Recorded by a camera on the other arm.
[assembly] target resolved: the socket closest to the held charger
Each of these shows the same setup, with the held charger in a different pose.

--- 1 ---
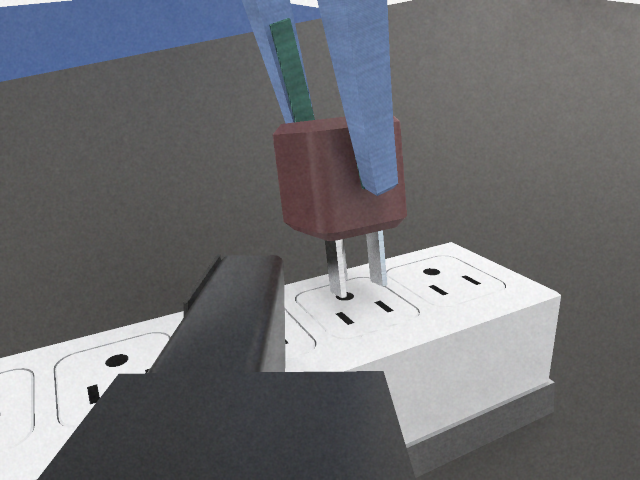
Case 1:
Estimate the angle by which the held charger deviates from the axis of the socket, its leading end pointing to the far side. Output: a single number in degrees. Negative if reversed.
-9
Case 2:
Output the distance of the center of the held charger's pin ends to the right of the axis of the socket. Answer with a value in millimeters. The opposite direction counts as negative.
-1.4
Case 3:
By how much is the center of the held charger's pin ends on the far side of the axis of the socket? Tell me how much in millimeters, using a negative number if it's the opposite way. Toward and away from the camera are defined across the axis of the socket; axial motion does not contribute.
-0.8
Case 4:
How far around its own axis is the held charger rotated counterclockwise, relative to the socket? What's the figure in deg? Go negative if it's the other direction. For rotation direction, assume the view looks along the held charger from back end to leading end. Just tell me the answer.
0
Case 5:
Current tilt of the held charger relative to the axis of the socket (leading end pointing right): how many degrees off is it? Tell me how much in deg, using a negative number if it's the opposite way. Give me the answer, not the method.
5
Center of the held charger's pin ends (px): (349, 285)
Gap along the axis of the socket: 6.5 mm

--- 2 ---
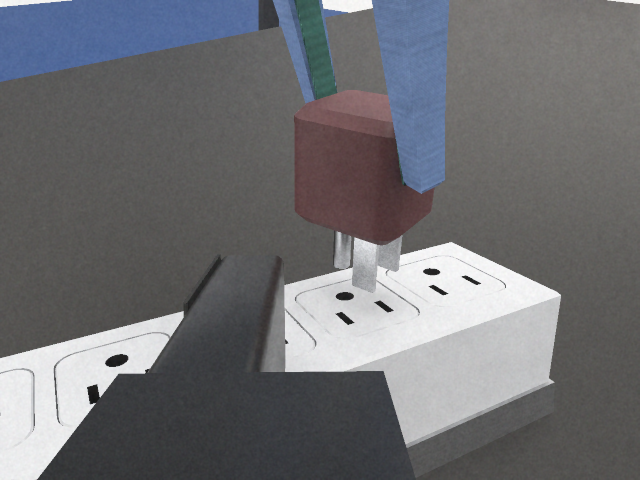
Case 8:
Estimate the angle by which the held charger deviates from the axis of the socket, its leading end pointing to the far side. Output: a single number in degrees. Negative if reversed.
7
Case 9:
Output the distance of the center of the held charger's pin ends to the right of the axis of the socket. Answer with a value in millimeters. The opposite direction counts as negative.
1.3
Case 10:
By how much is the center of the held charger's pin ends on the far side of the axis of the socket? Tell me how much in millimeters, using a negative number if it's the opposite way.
-2.3
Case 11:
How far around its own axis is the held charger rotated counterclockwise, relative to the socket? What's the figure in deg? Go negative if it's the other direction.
27
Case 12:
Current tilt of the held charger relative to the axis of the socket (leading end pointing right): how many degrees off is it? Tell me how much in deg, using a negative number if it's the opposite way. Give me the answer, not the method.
-4
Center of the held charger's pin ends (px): (359, 272)
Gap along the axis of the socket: 11.2 mm

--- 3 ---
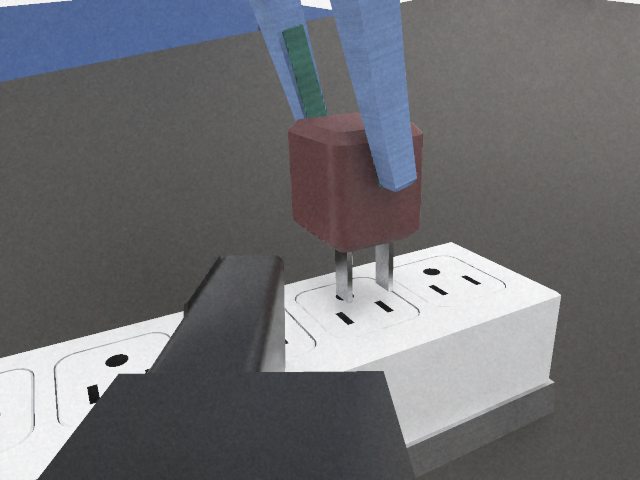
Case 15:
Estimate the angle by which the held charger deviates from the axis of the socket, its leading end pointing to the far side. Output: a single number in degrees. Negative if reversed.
0
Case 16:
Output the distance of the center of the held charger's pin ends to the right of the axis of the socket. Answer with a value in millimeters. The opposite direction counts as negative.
0.0
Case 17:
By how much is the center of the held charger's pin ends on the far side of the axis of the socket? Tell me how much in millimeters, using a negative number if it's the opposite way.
0.0
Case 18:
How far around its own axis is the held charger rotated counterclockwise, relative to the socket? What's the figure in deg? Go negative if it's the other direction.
0
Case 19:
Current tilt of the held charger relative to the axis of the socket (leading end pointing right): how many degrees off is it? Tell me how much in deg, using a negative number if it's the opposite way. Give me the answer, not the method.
0
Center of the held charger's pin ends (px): (354, 286)
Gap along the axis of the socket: 5.9 mm

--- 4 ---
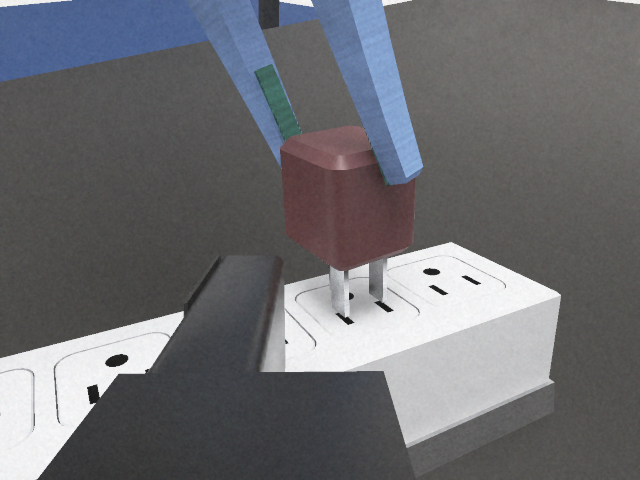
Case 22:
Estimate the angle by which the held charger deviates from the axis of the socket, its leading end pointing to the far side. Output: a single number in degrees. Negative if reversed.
3
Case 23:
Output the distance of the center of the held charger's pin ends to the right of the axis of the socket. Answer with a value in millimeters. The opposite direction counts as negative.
-1.7
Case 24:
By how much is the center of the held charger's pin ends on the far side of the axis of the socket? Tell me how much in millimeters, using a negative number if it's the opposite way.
0.8
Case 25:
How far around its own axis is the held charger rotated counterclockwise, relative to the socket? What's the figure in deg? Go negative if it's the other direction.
4
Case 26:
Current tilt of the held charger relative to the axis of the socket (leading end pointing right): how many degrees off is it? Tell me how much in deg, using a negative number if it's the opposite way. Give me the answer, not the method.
0
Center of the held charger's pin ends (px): (349, 297)
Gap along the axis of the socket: 1.8 mm

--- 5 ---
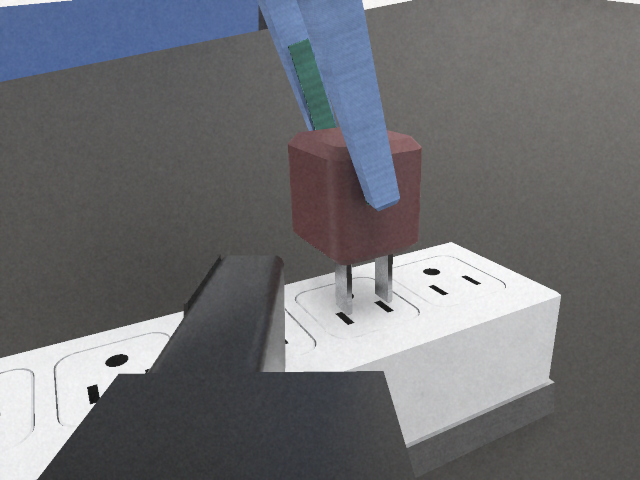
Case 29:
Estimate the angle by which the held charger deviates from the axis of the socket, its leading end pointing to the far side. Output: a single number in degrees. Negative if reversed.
0
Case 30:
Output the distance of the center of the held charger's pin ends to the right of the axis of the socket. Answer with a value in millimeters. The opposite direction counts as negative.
-0.1
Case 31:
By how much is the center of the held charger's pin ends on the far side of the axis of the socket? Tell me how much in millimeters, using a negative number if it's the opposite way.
-0.1
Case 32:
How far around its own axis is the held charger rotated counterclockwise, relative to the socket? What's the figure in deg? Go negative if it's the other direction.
0
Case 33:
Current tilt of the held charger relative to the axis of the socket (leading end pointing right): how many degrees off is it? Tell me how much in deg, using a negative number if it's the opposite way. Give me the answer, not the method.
0
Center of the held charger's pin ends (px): (354, 296)
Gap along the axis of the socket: 2.5 mm

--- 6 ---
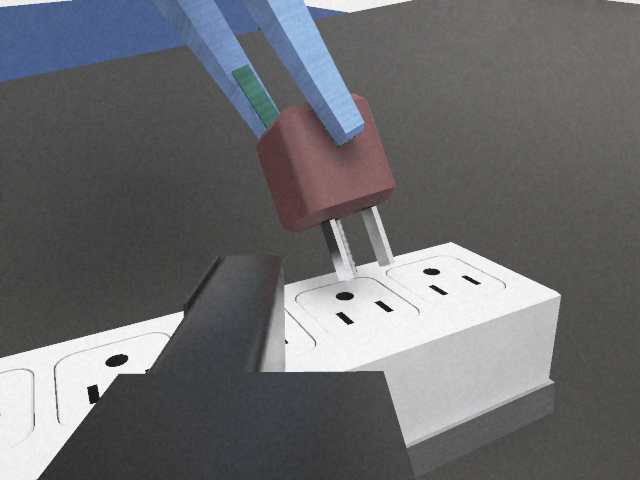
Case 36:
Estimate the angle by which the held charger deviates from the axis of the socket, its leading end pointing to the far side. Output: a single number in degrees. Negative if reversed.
-21
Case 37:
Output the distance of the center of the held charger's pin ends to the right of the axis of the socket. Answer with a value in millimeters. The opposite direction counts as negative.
1.2
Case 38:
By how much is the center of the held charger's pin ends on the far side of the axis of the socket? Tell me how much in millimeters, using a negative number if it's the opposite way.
-2.1
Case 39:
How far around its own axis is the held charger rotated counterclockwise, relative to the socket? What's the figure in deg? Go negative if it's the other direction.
0
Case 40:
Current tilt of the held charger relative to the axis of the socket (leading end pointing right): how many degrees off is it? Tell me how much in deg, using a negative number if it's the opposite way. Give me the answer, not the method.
18
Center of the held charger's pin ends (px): (359, 274)
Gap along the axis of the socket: 10.5 mm

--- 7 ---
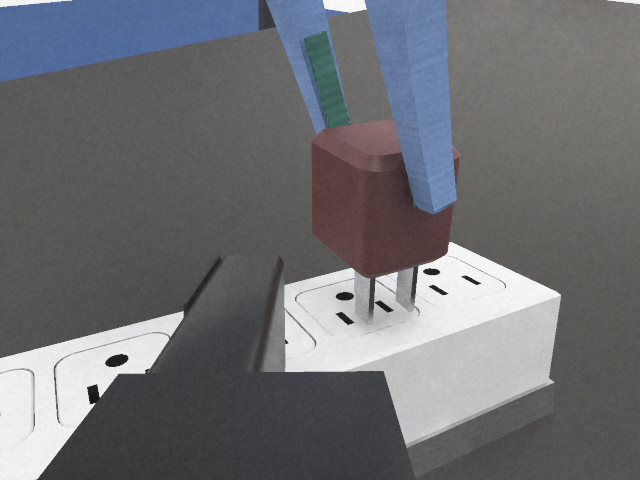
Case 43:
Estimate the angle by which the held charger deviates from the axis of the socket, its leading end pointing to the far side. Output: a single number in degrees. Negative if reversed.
5
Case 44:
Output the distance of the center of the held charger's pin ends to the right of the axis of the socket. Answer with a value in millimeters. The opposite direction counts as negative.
5.1
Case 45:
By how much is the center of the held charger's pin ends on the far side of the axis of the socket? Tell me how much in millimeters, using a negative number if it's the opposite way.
-7.0
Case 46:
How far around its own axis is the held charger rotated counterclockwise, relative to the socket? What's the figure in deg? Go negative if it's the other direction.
0
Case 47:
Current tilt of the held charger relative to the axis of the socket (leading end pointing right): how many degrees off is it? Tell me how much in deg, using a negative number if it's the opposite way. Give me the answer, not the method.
-3
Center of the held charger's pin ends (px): (373, 303)
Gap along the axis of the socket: 4.3 mm

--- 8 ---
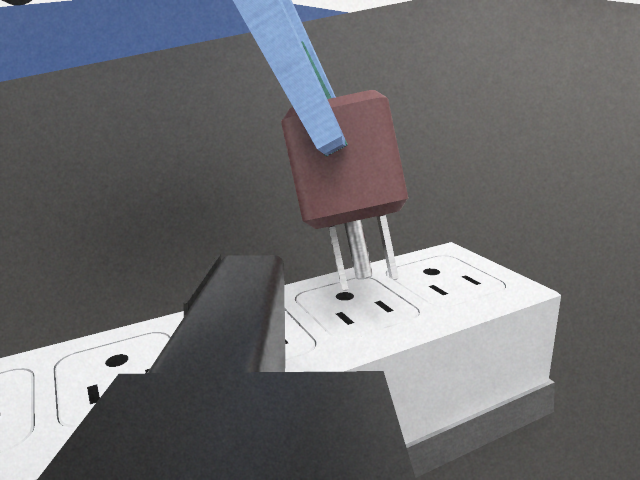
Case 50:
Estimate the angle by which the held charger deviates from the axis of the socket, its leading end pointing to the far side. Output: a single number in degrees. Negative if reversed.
-17
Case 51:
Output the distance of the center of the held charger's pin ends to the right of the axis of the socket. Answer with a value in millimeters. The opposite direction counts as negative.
3.3
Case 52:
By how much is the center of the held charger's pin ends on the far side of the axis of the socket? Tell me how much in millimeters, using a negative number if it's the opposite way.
-8.2
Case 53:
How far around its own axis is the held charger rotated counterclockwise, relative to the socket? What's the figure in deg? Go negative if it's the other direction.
-24
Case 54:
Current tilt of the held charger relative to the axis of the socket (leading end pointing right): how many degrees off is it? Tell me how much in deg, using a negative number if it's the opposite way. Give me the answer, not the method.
11
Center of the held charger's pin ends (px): (367, 280)
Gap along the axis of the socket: 11.5 mm
